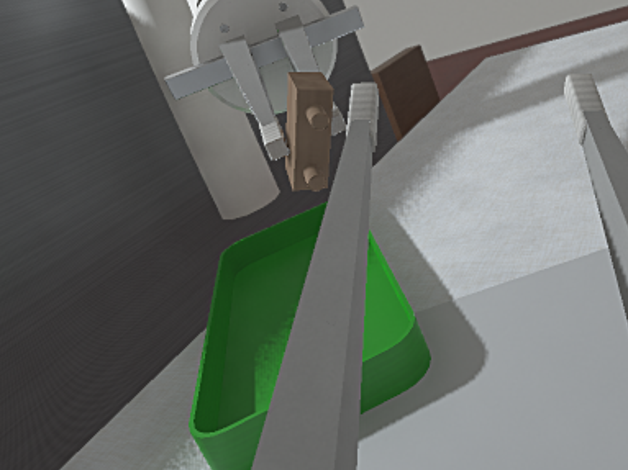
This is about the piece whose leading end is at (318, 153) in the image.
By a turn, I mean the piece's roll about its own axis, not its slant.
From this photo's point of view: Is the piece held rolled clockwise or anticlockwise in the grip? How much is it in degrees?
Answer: clockwise, 23.0 degrees
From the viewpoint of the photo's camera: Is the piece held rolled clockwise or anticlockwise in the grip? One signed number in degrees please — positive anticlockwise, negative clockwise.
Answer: -23.0
